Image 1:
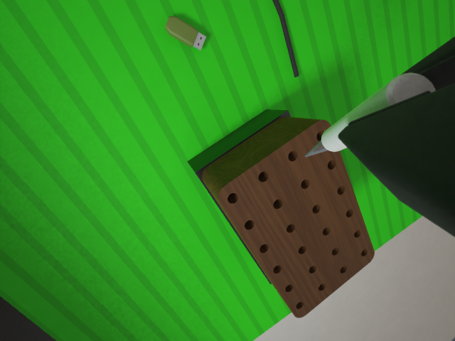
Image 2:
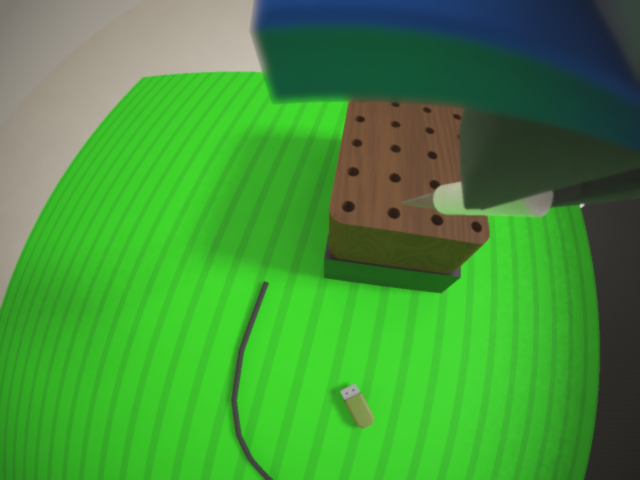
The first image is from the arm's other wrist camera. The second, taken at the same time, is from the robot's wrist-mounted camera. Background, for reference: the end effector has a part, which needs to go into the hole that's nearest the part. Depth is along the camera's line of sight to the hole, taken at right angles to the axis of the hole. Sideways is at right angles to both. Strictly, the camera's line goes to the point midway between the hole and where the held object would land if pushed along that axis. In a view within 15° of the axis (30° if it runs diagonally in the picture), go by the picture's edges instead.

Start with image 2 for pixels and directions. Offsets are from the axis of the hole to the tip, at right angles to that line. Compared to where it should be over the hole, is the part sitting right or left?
right

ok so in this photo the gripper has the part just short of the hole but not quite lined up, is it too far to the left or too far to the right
too far to the right

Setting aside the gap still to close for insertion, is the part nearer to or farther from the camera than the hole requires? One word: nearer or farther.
nearer

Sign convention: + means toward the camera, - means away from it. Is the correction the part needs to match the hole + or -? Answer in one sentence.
The correction is -.

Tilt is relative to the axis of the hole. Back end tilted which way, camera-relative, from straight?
Toward the camera.

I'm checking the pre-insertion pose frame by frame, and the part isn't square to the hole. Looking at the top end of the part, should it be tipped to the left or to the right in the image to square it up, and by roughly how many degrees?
To the left, about 17°

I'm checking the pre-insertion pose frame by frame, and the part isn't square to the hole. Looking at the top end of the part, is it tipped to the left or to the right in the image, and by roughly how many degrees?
To the right, about 17°

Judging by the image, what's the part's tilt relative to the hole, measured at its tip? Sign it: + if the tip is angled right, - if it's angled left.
-17°
